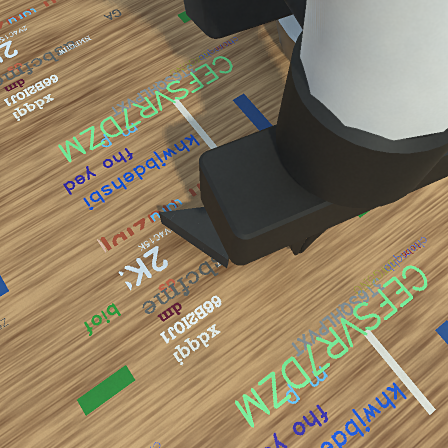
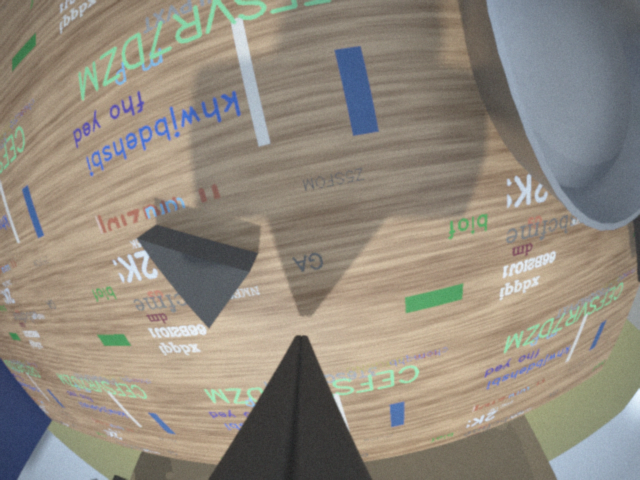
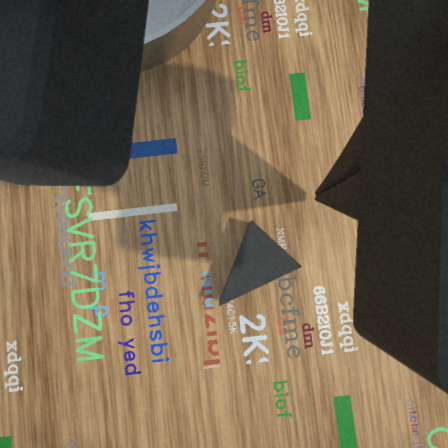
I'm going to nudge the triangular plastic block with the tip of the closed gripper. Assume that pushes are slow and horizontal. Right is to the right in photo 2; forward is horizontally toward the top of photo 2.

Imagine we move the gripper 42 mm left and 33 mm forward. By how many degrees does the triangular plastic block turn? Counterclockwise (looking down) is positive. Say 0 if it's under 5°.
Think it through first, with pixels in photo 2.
The push goes from (301, 339) to (209, 281).
In photo 2, it goes mostly left.
The center of mass is at (202, 272).
The push's line passes through the center of mass.
Pushing left, through the center of mass, slides it with almost no turn.
Answer: 0
